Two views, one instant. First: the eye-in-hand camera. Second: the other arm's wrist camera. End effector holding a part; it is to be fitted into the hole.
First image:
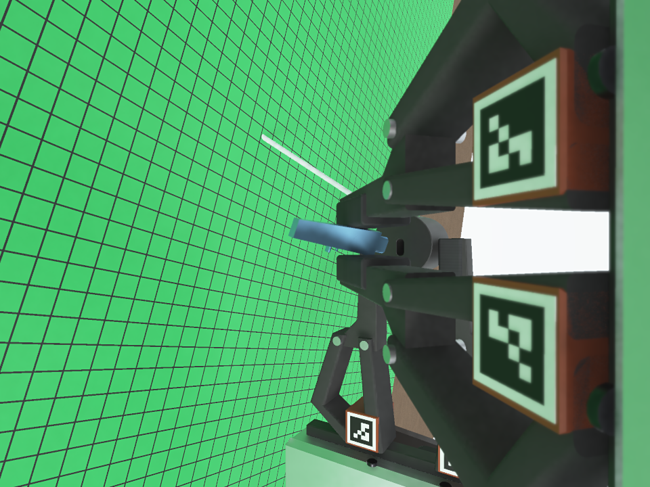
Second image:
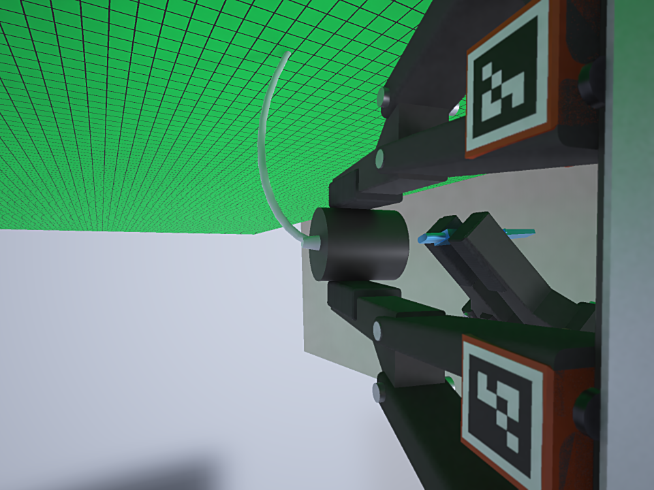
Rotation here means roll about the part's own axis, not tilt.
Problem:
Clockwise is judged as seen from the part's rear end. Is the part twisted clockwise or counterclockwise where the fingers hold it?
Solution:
clockwise

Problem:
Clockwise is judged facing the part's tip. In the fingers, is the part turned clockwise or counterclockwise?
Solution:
counterclockwise

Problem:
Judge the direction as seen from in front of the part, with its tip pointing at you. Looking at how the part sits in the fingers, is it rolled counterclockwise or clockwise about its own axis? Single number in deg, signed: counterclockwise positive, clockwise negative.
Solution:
19
